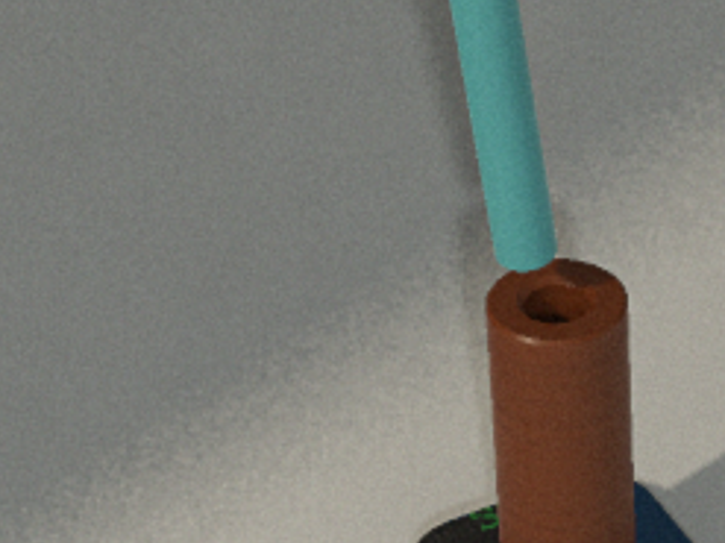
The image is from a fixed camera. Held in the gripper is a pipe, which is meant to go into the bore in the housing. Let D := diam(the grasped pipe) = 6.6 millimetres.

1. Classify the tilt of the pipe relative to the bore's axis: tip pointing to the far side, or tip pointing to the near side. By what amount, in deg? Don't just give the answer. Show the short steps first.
Tip at (526, 249)
30 mm back along its center line: (487, 19)
If it were straight, that would be at (513, 3)
The difference has a component of 13.5 px to the near side
At about 5.42 px/mm, that's 13.5 / 5.42 = 2.5 mm
Its top leans asin(2.5 / 30) = 5° that way, so its tip points to the far side
Answer: 5° to the far side
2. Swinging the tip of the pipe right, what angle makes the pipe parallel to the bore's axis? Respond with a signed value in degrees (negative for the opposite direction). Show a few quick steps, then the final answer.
Tip at (526, 249)
30 mm back along its center line: (487, 19)
If it were straight, that would be at (513, 3)
The difference has a component of 26.9 px left
At about 10.22 px/mm, that's 26.9 / 10.22 = 2.6 mm
Its top leans asin(2.6 / 30) = 5° that way, so its tip points right
Answer: -5
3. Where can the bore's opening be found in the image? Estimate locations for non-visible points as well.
(556, 298)
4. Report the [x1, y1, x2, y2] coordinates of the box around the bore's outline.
[523, 279, 589, 319]
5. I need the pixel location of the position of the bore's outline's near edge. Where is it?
(557, 319)
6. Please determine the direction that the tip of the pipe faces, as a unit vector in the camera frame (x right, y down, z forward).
[0.12, 0.75, 0.65]
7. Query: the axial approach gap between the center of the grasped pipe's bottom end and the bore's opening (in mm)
6.6
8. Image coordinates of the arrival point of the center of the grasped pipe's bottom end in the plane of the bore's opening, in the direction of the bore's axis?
(529, 300)
